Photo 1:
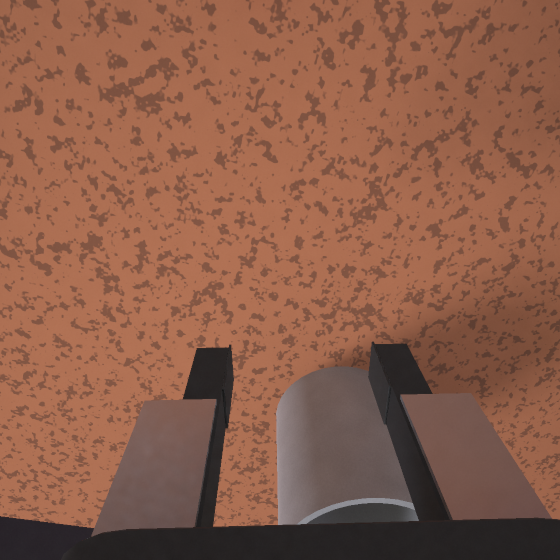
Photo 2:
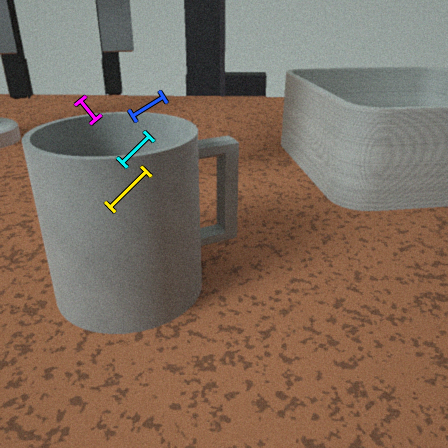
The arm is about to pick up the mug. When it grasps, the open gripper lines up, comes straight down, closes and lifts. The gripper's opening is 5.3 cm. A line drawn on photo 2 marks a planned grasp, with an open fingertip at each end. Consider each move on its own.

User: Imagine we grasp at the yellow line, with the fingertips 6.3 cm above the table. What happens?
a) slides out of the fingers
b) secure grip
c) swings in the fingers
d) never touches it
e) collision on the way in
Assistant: e

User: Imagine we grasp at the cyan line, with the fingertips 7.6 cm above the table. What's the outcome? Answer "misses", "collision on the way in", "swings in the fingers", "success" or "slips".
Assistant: success
